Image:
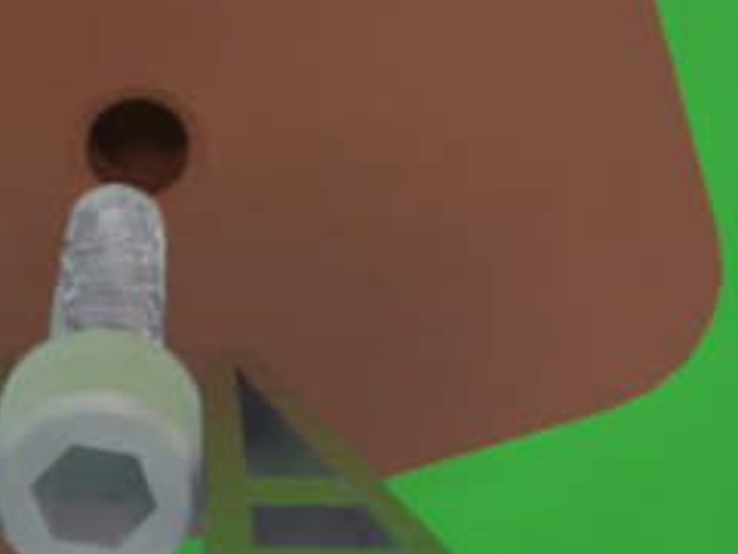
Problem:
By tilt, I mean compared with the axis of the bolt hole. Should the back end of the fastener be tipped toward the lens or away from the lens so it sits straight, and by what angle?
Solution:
Toward the lens, 4°
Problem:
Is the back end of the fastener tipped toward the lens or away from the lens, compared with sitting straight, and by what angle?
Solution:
Away from the lens, 4°
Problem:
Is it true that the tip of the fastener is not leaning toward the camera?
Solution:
No
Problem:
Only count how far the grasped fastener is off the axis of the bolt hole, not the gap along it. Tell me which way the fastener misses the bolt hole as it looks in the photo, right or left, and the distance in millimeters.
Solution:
Left, 1 millimeter
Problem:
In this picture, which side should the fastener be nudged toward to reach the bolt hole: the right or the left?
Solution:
It should be nudged toward the right.
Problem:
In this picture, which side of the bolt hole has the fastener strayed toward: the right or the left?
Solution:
It has strayed toward the left.
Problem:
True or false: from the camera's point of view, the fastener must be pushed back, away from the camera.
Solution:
False
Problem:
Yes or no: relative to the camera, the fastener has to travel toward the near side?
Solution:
Yes
